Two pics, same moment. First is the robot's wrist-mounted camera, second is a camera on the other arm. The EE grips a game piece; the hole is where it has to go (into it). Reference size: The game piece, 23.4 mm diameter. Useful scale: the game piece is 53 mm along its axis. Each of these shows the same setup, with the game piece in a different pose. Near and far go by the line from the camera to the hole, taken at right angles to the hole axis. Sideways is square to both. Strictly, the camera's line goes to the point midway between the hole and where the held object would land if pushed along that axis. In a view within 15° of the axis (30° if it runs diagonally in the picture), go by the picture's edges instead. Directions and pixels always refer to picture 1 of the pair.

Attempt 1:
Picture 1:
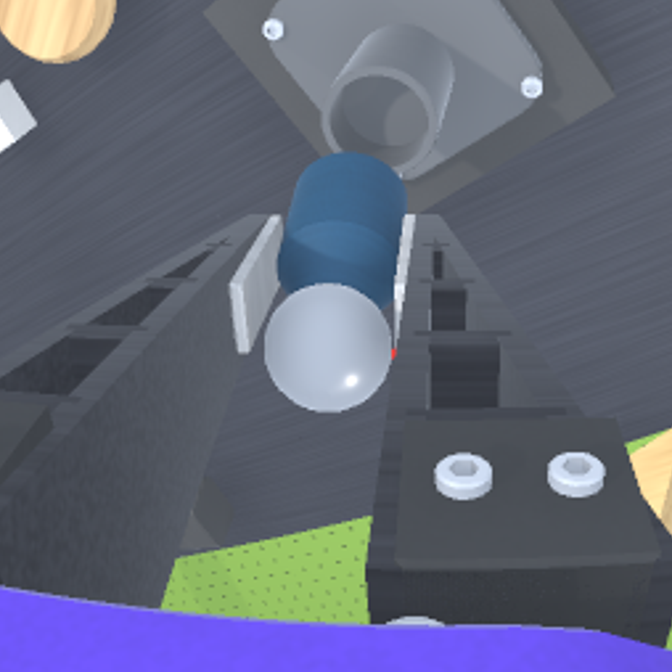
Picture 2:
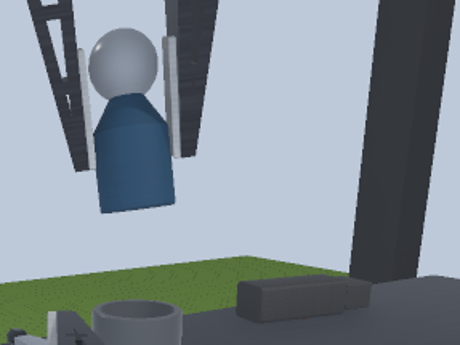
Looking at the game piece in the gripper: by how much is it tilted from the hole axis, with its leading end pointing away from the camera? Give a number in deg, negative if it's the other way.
-3.1

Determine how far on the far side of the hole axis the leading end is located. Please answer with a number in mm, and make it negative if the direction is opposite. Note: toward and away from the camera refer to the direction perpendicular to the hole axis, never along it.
3.8
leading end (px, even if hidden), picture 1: (351, 199)
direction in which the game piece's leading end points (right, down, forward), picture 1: [0.00, -0.61, 0.79]

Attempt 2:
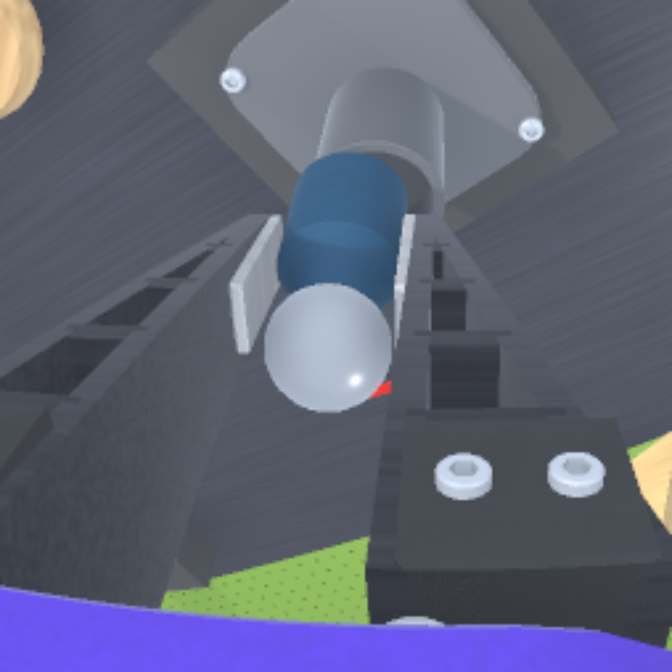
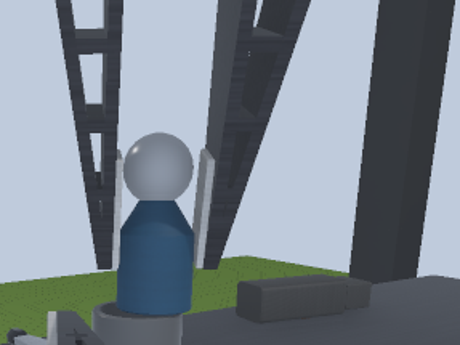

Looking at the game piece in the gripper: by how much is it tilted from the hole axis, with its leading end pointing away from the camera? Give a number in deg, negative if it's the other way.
-1.8

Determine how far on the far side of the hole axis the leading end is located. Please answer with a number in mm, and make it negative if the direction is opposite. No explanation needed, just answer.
-0.2
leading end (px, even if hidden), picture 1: (351, 199)
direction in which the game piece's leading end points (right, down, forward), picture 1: [0.00, -0.61, 0.79]

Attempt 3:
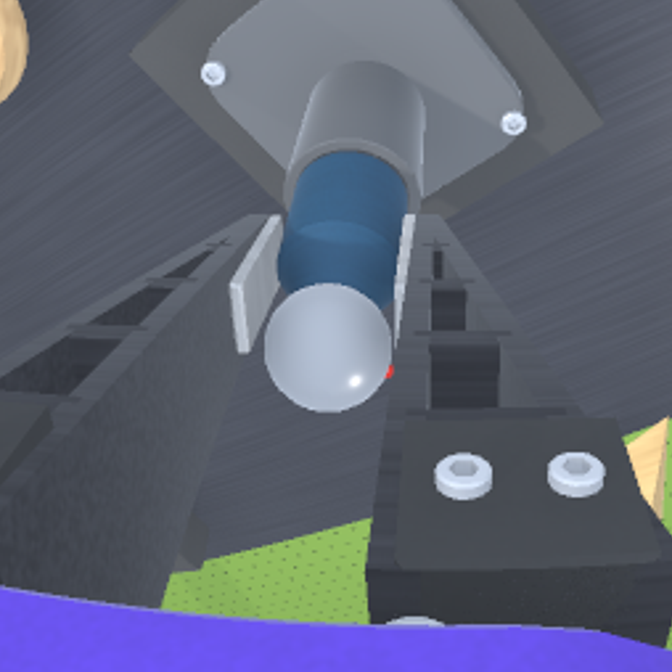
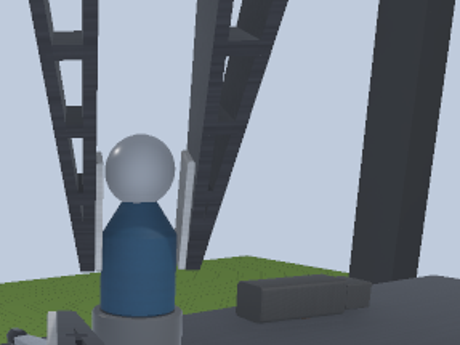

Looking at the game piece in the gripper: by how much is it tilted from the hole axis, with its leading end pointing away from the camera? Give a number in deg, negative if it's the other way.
0.0

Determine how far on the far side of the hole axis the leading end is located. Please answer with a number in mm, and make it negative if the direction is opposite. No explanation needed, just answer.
0.0
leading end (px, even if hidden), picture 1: (351, 199)
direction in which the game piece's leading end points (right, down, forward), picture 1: [0.00, -0.61, 0.79]

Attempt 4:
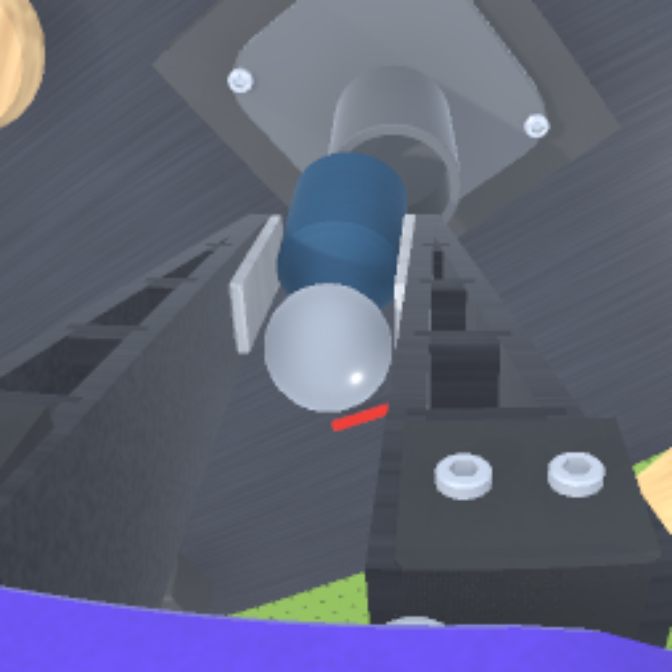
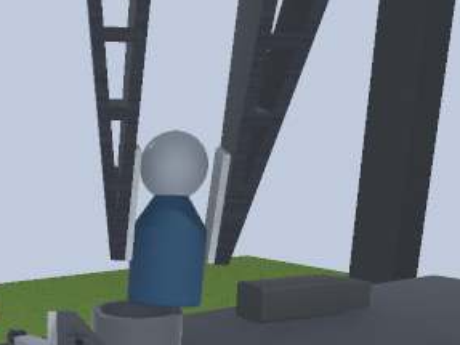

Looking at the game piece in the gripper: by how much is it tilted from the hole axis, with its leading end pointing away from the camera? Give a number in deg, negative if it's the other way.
-6.6

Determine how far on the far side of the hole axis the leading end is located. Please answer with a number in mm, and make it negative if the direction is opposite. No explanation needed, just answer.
2.2
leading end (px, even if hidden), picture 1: (351, 199)
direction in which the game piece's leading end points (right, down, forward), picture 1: [0.00, -0.61, 0.79]

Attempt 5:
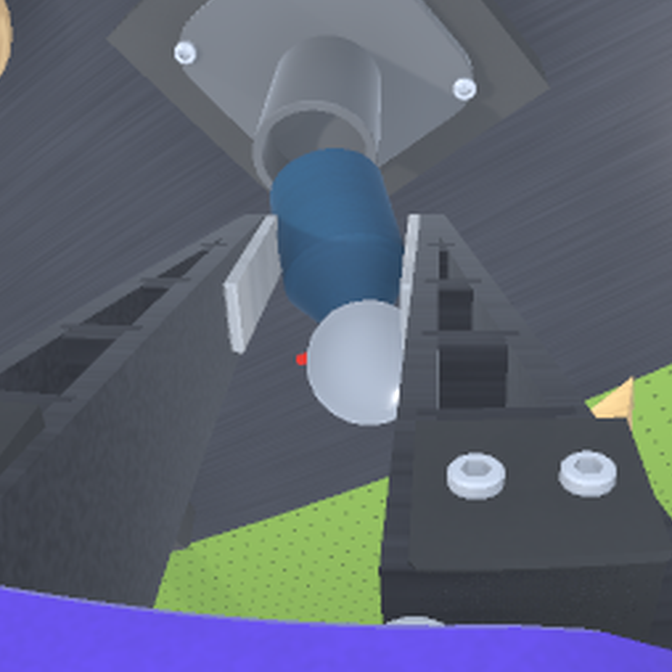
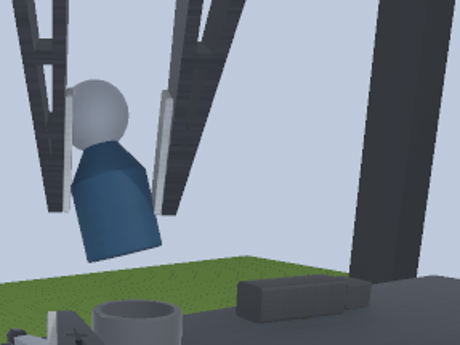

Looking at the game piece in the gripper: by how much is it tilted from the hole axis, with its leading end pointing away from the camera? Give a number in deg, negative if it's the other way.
-7.7

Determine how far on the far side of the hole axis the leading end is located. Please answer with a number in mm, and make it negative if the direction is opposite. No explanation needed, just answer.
-3.6
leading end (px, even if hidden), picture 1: (326, 191)
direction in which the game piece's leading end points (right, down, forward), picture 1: [-0.26, -0.72, 0.64]
